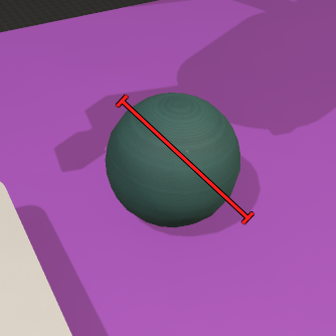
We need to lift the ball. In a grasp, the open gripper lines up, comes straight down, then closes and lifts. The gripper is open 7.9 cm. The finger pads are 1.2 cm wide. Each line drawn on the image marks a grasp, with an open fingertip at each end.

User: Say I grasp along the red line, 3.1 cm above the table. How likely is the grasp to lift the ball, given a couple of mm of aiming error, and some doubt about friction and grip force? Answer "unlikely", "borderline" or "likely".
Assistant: likely
